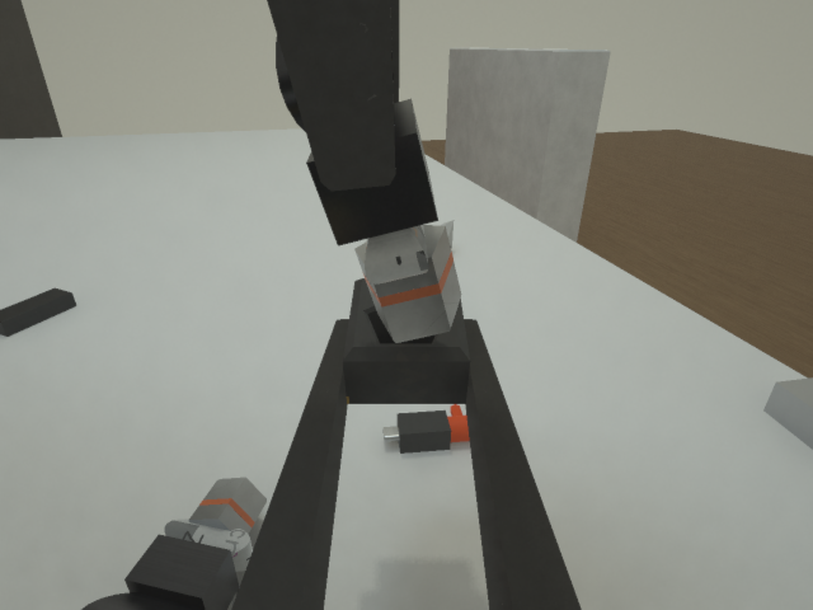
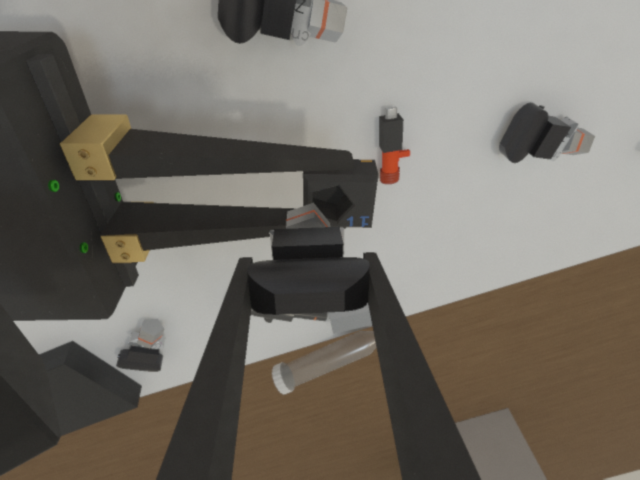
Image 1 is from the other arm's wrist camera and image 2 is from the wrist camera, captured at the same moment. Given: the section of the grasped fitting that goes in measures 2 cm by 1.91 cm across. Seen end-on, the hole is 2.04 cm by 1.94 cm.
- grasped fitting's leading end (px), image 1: (420, 315)
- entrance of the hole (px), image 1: (405, 319)
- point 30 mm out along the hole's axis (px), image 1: (405, 212)
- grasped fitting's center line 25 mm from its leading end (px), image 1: (391, 216)
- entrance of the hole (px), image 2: (330, 204)
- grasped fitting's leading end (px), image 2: (306, 222)
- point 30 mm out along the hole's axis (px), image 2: (332, 245)
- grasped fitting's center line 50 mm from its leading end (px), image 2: (308, 278)
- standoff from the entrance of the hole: 9.8 mm
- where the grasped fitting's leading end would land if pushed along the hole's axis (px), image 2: (307, 210)
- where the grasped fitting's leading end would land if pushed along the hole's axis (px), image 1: (420, 347)
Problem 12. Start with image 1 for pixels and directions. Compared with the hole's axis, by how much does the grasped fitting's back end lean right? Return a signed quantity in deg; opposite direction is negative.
-15
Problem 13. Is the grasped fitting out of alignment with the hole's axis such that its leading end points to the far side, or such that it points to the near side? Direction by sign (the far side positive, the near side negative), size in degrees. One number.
-2
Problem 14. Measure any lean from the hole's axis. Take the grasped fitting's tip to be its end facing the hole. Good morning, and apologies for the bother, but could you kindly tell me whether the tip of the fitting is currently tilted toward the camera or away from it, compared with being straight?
Toward
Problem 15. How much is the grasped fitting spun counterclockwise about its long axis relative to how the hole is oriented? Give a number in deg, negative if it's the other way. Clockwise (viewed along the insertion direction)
2
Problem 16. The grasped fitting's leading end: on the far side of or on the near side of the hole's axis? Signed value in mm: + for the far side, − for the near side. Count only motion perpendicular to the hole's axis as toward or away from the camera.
-11.0
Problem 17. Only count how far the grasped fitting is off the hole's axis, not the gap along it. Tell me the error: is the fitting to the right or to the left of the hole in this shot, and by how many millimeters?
To the right, 3.6 millimeters
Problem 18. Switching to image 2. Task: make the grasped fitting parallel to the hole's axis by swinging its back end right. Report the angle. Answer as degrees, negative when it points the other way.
-2
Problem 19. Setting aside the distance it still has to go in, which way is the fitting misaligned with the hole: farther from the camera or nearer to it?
Farther
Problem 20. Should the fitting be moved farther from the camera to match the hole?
No
